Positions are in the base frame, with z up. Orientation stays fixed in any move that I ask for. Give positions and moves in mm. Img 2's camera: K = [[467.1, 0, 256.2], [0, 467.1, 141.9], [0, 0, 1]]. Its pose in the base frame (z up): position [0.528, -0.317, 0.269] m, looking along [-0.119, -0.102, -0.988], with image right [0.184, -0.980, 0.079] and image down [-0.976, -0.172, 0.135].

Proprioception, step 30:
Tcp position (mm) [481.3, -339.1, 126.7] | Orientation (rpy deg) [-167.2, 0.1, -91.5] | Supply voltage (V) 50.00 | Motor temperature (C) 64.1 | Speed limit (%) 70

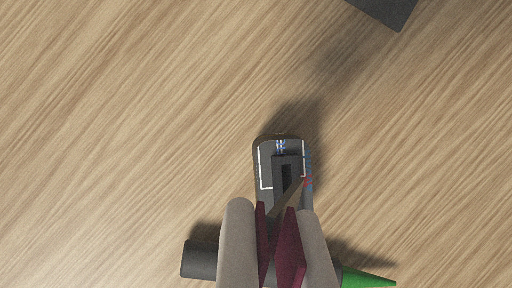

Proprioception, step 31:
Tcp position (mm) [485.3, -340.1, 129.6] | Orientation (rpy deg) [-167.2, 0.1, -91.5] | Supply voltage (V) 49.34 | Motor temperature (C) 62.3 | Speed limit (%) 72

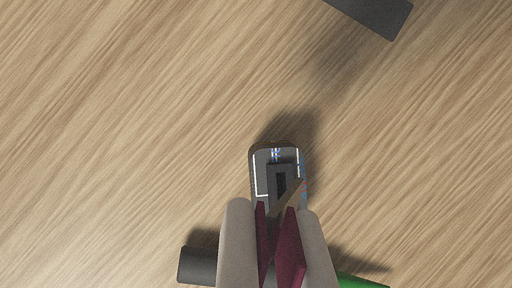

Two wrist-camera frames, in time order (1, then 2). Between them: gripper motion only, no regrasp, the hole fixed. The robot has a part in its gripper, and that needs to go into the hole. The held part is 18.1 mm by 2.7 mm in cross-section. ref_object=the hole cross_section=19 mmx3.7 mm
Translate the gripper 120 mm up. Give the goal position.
[485.3, -340.1, 249.6]
